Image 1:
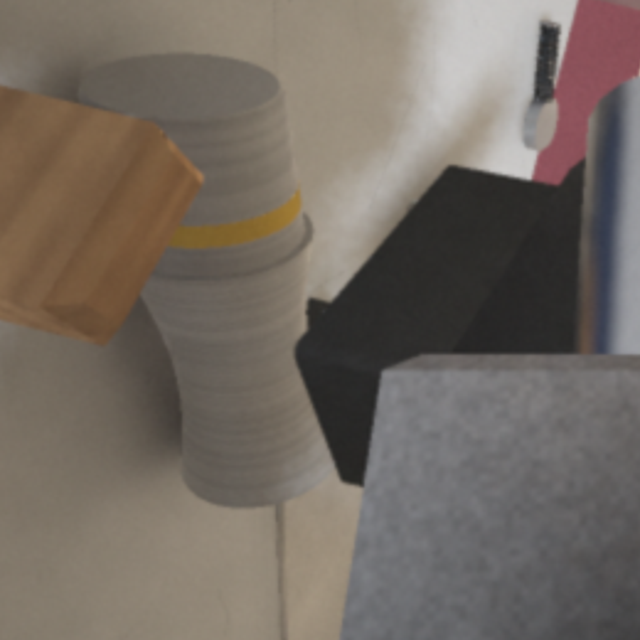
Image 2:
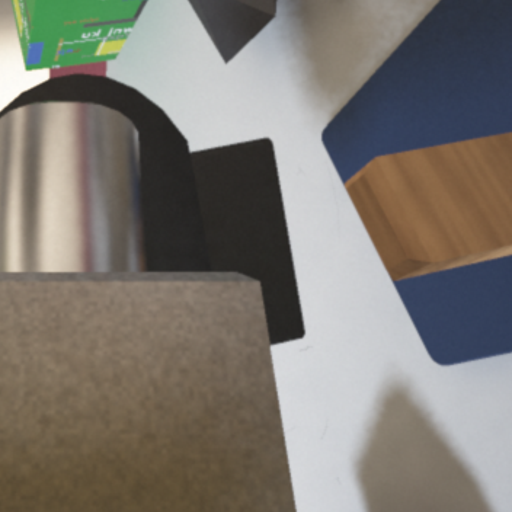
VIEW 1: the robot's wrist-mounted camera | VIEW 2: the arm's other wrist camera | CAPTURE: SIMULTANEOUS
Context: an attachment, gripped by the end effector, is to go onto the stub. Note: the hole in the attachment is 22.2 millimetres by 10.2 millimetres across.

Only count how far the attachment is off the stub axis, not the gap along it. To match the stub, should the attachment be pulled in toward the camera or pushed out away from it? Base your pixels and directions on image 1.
Pulled in
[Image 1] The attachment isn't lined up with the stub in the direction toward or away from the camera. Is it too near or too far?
Too far
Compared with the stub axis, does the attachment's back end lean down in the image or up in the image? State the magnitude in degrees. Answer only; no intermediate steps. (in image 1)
Up, 2 degrees
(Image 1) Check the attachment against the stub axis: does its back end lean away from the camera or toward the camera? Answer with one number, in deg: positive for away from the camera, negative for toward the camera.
-3
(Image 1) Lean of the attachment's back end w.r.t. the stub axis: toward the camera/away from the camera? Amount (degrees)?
Toward, 3 degrees
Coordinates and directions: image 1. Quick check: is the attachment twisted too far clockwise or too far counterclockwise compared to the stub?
clockwise
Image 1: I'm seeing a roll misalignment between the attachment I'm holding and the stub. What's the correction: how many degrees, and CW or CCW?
24° CCW
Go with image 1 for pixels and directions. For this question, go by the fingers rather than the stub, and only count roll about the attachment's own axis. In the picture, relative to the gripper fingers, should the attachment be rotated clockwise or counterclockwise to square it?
It should be rotated counterclockwise.
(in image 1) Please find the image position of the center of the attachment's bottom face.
[398, 314]
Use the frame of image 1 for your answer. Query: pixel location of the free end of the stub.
[147, 239]
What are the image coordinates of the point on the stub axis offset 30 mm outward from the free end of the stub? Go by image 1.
[426, 308]
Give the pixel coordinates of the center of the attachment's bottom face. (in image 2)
[258, 239]
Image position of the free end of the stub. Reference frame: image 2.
[375, 221]
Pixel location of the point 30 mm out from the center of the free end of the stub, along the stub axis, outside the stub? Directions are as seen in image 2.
[228, 251]
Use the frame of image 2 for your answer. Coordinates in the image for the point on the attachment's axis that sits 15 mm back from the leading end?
[175, 256]
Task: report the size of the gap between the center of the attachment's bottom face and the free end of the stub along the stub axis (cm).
2.60 cm
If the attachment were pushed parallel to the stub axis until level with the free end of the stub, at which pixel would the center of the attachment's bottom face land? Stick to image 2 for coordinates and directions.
[389, 212]
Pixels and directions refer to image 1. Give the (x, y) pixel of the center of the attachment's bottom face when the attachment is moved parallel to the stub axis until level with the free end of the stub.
[167, 257]
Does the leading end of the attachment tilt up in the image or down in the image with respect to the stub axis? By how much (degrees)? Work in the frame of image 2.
0 degrees
